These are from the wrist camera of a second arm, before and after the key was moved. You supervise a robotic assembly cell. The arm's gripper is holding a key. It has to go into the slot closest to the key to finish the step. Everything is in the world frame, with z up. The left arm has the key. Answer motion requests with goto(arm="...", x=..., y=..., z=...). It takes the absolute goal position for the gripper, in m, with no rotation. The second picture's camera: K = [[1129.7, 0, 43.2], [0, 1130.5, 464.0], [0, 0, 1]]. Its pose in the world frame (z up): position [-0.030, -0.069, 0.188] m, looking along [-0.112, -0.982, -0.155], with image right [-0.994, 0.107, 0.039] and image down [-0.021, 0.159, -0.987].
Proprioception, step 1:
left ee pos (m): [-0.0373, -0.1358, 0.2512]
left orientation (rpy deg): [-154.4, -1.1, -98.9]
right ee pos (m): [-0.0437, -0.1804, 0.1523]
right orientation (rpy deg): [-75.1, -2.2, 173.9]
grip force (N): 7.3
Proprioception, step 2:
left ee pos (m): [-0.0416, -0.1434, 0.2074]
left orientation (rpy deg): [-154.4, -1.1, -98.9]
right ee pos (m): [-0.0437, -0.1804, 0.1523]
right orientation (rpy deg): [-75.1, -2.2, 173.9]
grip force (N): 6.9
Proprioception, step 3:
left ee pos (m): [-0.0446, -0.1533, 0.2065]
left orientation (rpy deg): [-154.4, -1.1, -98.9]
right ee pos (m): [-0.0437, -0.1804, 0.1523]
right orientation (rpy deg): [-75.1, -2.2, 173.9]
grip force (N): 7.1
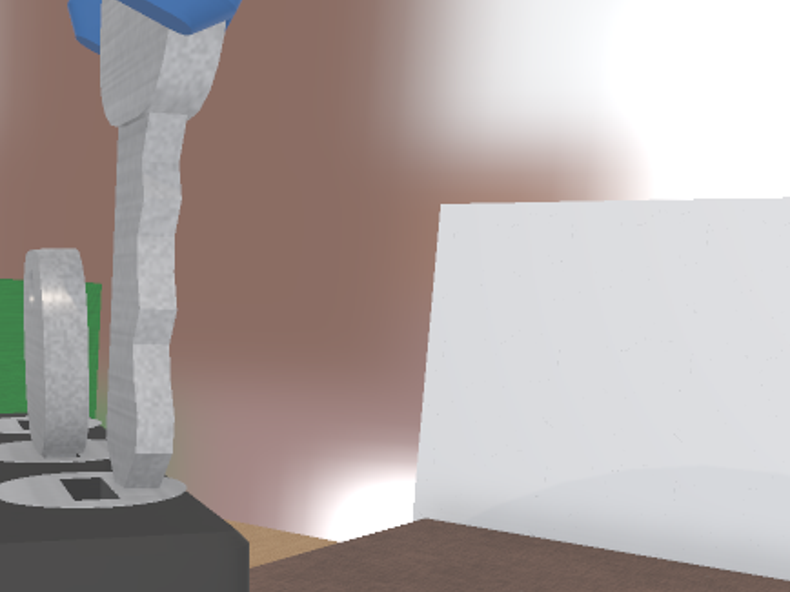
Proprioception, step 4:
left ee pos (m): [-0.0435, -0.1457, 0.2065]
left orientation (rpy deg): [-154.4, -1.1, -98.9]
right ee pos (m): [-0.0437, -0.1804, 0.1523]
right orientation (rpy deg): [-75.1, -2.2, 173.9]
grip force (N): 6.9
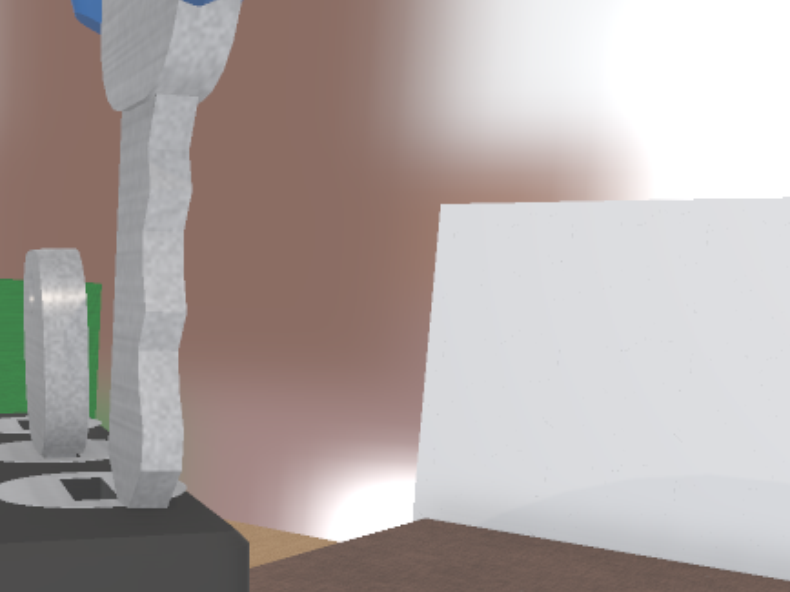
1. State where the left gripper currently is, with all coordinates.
[-0.0435, -0.1457, 0.2065]
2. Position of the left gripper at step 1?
[-0.0373, -0.1358, 0.2512]
